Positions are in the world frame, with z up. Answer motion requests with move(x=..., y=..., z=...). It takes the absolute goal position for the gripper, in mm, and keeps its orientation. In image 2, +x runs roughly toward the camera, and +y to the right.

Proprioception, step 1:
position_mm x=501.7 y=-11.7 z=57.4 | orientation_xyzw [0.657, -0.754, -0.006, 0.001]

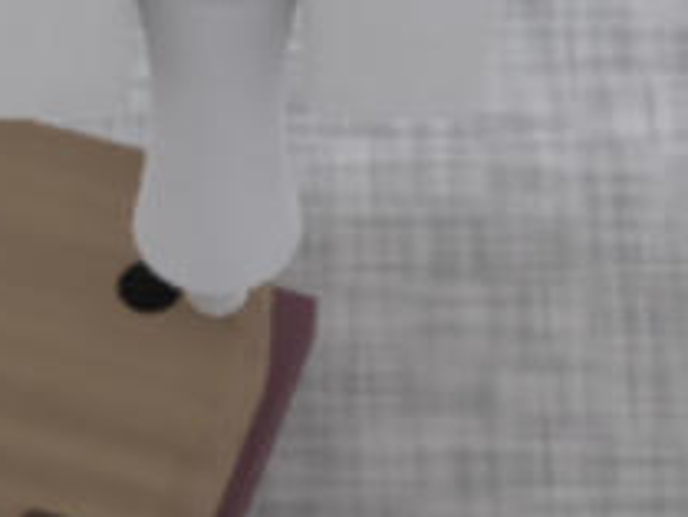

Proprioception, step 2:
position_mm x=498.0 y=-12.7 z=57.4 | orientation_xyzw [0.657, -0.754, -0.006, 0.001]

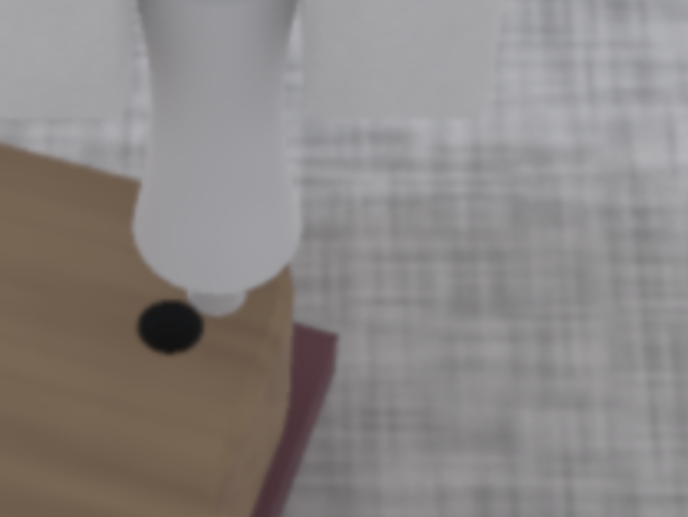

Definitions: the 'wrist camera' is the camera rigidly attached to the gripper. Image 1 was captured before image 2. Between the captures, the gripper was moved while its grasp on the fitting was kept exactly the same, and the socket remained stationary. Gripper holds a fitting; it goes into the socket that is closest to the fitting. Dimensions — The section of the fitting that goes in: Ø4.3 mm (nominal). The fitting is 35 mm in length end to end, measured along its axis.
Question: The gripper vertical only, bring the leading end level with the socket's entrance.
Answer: move(x=498.0, y=-12.7, z=57.2)
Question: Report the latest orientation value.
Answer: [0.657, -0.754, -0.006, 0.001]
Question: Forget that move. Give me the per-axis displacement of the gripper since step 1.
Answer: x=-3.7 y=-1.0 z=0.0
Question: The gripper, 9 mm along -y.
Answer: move(x=498.0, y=-21.7, z=57.4)
